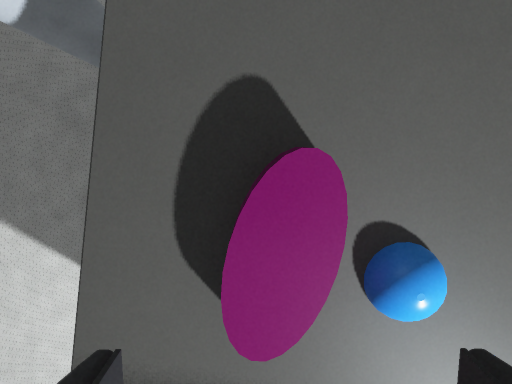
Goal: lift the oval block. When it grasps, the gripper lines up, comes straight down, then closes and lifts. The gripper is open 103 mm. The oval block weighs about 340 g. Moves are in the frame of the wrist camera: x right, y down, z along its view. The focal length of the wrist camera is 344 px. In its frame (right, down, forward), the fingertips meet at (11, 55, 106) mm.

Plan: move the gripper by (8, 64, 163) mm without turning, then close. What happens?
A finger catches its edge, and pushes it aside.

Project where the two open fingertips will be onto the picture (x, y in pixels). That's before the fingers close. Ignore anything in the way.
(213, 343) and (345, 343)
